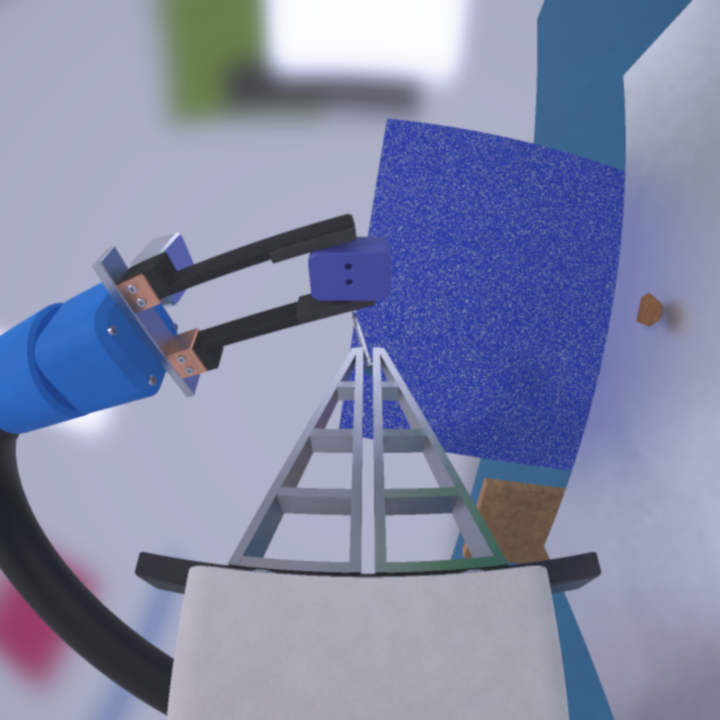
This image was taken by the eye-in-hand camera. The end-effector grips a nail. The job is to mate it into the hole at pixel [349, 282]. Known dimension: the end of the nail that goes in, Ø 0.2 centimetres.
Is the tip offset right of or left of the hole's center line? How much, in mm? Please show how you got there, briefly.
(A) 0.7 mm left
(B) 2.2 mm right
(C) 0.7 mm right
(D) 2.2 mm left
Tip at (353,311), hole at (349,282)
Gap along the axis ≈ 23.7 mm
Pushed straight in, it lands at (354,277)
Its miss has a component of 5.4 px right
Scale that way ≈ 2.43 px/mm
Offset = 5.4 / 2.43 = 2.2 mm
Answer: B

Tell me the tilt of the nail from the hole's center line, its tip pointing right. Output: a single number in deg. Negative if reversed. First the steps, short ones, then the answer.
Tip at (353,311)
30 mm back along its center line: (370,368)
If it were straight, that would be at (350,369)
The difference has a component of 20.3 px right
At about 3.28 px/mm, that's 20.3 / 3.28 = 6.2 mm
Its tail end leans asin(6.2 / 30) = 12° that way, so its tip points left
Answer: -12

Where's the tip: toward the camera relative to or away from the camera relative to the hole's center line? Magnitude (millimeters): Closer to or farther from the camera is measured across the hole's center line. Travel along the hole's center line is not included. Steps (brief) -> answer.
Tip at (353,311), hole at (349,282)
Gap along the axis ≈ 23.7 mm
Pushed straight in, it lands at (354,277)
Its miss has a component of 5.6 px toward the camera
Scale that way ≈ 2.06 px/mm
Offset = 5.6 / 2.06 = 2.7 mm
Answer: 2.7 mm toward

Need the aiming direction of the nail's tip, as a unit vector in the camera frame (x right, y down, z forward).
[-0.21, -0.69, 0.70]

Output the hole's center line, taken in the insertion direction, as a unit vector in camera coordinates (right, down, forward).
[0.00, -0.70, 0.72]
